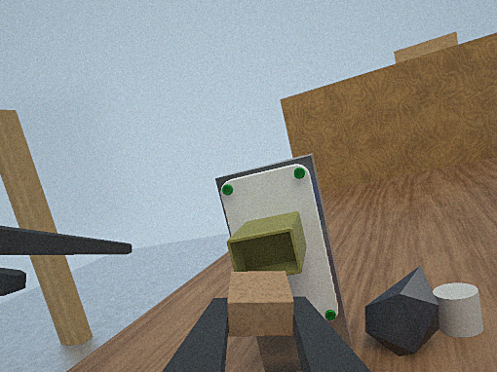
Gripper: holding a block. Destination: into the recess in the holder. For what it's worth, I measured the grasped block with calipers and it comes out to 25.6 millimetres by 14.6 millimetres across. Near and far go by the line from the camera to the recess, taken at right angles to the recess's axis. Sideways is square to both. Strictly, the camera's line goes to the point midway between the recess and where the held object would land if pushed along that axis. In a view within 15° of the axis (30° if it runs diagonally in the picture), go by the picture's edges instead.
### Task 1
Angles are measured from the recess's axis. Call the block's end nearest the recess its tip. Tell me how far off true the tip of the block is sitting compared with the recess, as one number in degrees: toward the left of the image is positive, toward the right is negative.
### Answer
11°
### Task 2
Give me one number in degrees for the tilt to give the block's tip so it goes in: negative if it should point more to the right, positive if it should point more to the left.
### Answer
-11°
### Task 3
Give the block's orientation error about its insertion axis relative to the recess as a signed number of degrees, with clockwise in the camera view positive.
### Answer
13°
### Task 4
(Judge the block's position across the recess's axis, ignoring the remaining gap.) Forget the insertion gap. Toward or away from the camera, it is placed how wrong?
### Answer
Too far away from the camera
